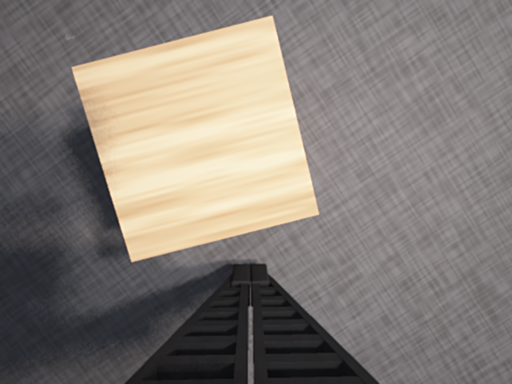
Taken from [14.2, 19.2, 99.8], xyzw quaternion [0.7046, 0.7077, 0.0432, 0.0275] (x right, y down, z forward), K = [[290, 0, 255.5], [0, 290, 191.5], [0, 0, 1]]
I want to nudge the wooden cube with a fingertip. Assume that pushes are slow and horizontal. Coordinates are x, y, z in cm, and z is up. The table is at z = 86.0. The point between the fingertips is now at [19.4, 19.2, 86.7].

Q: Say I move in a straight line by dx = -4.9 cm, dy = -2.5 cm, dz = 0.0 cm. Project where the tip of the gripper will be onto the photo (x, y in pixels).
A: [194, 169]

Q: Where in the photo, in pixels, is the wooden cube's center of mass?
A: [212, 148]

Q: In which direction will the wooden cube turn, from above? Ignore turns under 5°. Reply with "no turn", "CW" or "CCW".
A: CW
